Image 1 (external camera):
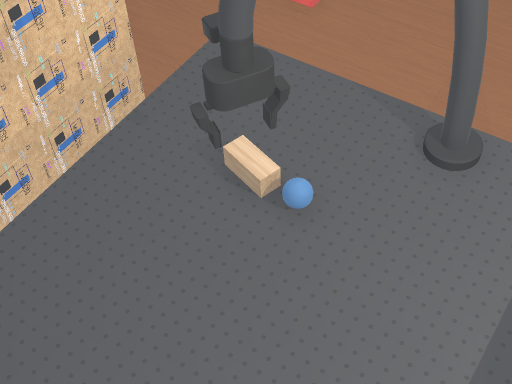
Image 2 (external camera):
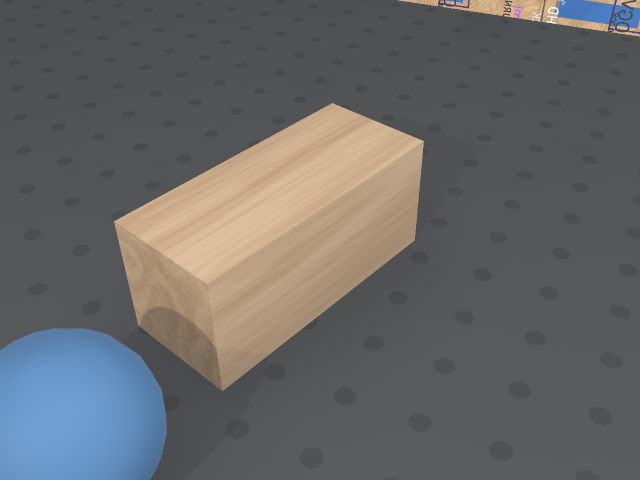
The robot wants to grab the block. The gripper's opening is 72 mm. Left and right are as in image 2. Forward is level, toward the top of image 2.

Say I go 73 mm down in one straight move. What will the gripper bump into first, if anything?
Nothing
